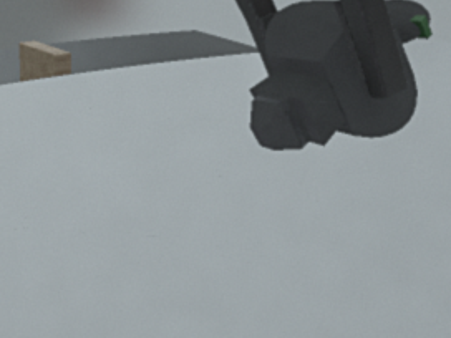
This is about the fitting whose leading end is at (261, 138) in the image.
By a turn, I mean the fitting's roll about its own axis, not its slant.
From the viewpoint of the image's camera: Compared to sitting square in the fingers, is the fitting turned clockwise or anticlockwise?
Clockwise

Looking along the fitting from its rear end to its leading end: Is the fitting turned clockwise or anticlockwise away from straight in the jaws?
Anticlockwise
